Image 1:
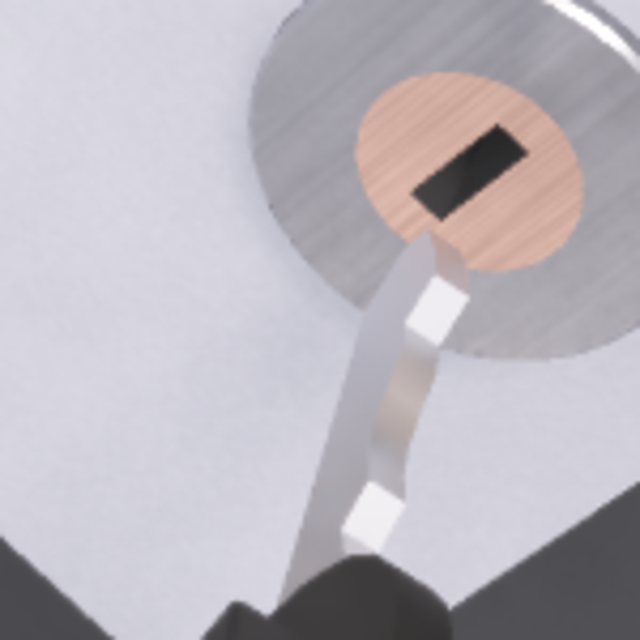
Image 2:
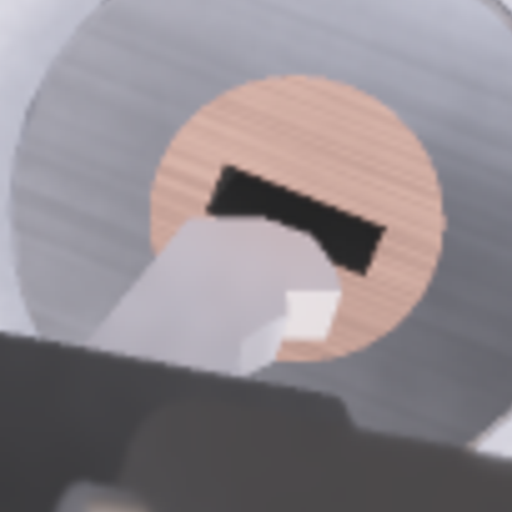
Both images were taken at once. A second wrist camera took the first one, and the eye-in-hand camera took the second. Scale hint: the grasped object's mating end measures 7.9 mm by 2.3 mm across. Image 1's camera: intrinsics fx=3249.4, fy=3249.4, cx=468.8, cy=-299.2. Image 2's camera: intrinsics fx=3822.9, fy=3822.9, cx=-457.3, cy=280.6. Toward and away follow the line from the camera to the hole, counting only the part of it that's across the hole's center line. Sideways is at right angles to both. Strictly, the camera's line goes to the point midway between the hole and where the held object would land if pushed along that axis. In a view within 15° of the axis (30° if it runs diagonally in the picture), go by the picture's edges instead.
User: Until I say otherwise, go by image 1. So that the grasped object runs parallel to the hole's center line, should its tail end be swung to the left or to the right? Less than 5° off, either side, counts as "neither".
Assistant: left

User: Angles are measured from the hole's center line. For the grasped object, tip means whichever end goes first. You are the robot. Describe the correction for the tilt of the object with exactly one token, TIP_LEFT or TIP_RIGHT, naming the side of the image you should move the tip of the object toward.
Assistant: TIP_RIGHT

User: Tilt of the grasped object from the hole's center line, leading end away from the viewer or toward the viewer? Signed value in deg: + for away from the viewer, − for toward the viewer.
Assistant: -7

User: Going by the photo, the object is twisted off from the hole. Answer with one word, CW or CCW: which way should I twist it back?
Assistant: CW

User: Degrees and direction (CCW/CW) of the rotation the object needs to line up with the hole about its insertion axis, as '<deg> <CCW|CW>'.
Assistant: 4 CW
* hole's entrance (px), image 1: (469, 172)
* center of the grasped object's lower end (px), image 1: (432, 249)
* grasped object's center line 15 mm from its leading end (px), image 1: (374, 453)
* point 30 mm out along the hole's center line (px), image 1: (297, 507)
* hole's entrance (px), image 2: (294, 219)
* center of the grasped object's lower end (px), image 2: (279, 249)
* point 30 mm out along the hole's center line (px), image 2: (218, 339)
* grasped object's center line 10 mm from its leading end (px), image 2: (228, 319)
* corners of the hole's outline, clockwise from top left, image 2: (224, 162), (386, 226), (365, 277), (204, 212)
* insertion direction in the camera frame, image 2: [0.29, -0.18, 0.94]
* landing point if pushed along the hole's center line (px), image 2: (296, 222)
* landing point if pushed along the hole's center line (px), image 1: (471, 172)
